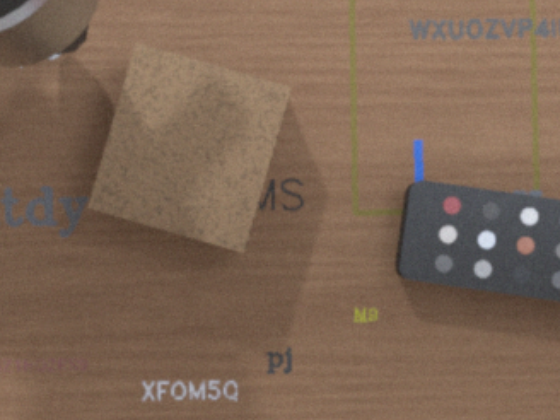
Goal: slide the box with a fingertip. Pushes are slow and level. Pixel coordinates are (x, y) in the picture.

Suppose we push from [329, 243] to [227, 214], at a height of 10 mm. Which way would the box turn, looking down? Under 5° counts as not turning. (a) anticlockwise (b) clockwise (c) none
b
